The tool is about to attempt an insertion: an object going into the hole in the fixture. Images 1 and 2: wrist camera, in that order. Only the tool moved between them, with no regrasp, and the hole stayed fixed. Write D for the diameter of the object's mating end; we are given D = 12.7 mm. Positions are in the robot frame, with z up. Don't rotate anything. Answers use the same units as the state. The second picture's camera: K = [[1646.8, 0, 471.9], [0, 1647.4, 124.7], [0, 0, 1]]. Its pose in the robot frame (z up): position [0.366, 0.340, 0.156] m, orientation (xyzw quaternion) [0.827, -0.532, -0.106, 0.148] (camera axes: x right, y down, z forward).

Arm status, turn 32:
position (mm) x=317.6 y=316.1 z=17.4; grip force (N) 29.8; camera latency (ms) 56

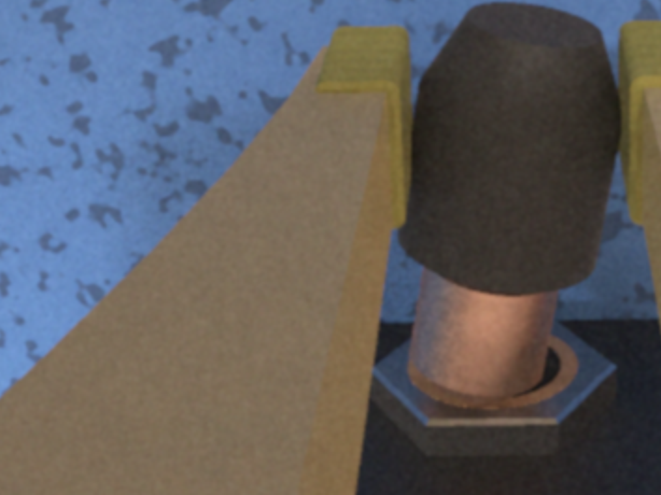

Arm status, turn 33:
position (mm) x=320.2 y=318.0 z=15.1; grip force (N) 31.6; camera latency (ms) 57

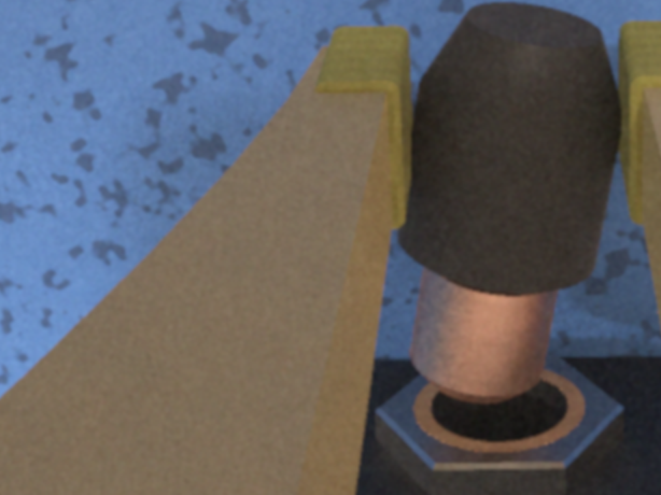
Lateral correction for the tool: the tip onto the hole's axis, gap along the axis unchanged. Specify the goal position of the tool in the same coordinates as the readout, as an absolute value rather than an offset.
x=321.2 y=315.9 z=13.3
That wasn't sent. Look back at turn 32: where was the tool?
x=317.6 y=316.1 z=17.4
